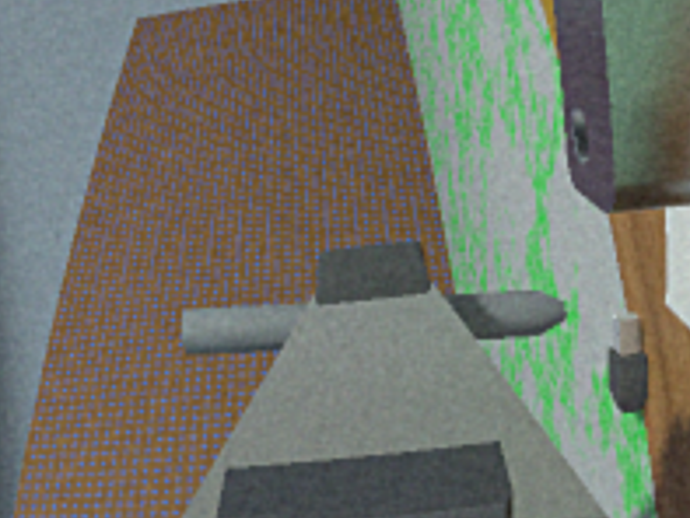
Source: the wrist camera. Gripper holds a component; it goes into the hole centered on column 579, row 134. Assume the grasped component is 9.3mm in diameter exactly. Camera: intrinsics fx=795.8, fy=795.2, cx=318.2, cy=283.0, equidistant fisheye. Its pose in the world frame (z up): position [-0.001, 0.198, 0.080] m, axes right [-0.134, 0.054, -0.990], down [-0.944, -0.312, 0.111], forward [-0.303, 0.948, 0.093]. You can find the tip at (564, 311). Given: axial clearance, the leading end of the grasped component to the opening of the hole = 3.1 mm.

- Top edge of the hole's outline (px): (576, 108)
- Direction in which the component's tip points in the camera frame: [1.00, -0.06, -0.07]
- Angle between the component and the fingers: 90°
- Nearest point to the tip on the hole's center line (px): (563, 136)
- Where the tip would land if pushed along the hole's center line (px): (578, 309)
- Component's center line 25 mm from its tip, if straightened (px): (441, 325)
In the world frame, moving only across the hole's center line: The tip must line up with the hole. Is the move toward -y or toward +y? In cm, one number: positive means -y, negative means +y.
0.7
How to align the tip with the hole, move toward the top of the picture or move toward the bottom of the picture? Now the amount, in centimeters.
3.3 cm up
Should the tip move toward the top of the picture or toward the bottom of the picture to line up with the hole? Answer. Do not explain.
Up
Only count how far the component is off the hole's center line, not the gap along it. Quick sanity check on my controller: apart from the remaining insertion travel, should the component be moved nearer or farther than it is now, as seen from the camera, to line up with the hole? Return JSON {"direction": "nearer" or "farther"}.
{"direction": "nearer"}
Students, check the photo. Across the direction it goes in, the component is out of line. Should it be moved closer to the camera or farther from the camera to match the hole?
Closer
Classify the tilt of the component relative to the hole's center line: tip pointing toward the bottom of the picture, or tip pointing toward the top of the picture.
Down
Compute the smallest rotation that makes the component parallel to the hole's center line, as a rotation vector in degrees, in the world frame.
[0, -3, 0]
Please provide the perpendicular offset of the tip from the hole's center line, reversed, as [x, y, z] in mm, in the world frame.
[36.1, -6.8, 0.0]
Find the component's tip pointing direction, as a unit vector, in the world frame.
[-0.06, 0.01, -1.00]
